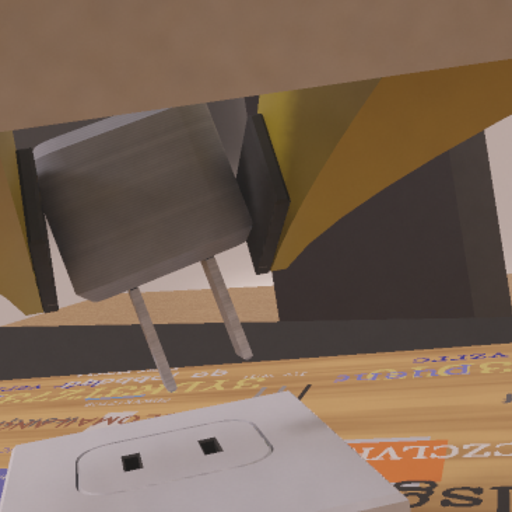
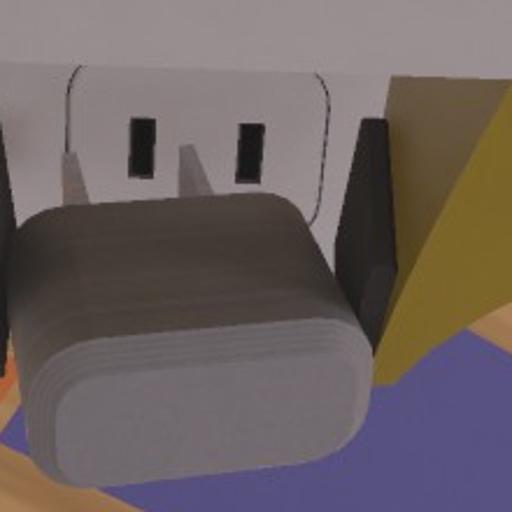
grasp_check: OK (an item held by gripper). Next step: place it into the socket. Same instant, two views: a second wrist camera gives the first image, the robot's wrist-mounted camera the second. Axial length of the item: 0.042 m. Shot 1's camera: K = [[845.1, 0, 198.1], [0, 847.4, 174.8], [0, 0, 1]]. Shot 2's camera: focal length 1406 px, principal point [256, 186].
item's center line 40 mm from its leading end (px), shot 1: [116, 136]
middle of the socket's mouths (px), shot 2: [196, 151]
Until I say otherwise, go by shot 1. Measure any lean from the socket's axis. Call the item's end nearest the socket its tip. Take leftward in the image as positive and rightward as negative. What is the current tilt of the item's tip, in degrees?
-12°
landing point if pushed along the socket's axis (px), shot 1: [220, 449]
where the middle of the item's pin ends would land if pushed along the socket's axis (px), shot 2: [132, 126]
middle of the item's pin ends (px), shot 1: [208, 372]
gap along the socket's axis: 12 mm
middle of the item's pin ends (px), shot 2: [127, 172]
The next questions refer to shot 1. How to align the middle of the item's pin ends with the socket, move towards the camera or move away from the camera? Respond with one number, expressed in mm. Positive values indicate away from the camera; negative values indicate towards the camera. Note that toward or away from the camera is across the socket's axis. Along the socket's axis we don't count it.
2
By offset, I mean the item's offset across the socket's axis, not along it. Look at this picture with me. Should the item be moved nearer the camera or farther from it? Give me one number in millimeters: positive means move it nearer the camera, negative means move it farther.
-2 mm
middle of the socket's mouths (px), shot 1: [171, 453]
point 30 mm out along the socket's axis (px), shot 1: [142, 267]
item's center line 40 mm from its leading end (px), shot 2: [203, 402]
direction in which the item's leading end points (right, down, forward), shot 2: [-0.24, -0.50, 0.84]
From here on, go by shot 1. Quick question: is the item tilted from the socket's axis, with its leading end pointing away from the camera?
no
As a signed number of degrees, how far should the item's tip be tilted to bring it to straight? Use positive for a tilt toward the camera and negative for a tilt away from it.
-2°
